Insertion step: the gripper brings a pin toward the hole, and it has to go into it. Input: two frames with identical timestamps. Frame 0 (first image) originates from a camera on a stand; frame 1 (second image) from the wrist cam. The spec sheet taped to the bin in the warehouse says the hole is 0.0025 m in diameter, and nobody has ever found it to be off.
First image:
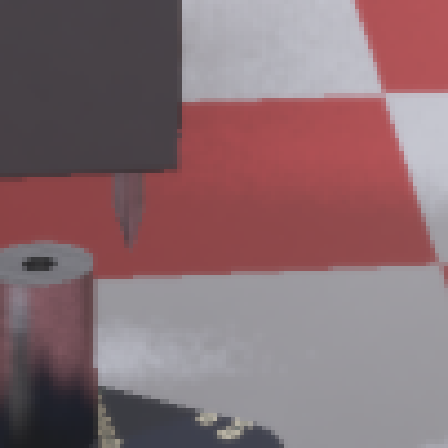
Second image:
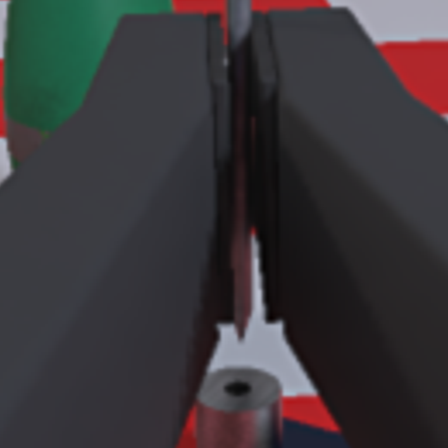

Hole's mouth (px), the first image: x=39, y=263
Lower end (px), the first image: x=130, y=249
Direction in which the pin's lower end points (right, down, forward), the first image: [-0.03, 0.95, 0.32]
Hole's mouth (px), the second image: x=237, y=388
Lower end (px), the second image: x=240, y=341
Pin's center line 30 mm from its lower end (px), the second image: x=239, y=36
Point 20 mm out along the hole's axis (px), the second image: x=234, y=186
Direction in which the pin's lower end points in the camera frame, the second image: [0.01, 0.97, 0.25]
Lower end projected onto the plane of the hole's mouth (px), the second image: x=241, y=352
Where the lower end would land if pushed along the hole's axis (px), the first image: x=130, y=264
